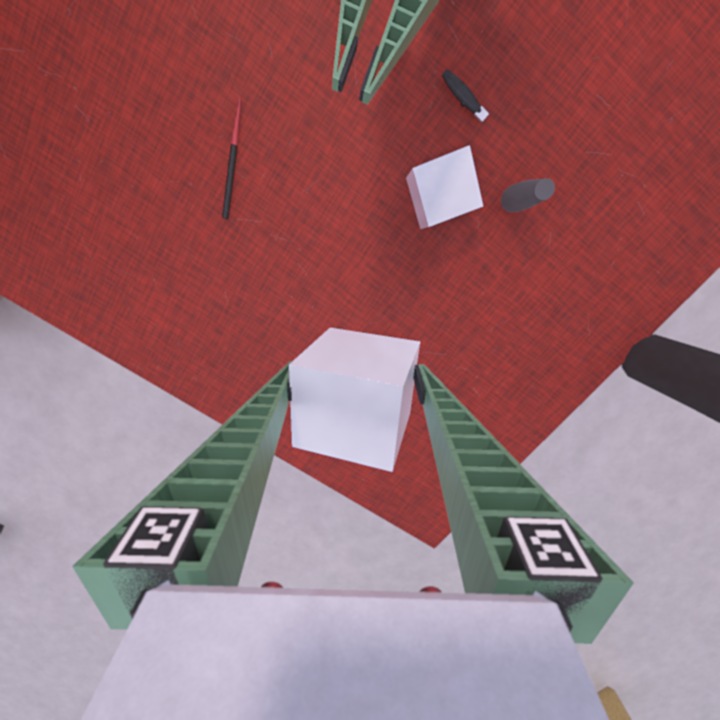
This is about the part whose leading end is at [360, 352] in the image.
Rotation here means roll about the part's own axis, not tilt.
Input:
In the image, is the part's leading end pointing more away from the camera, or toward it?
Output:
toward

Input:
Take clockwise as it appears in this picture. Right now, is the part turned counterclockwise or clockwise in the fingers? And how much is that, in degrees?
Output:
clockwise, 16°

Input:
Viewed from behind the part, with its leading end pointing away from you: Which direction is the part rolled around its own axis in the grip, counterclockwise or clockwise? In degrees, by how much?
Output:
counterclockwise, 16°

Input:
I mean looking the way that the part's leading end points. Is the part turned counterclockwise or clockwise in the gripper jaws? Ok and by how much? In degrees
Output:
counterclockwise, 16°

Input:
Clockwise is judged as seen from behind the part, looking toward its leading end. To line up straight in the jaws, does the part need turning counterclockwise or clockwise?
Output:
clockwise
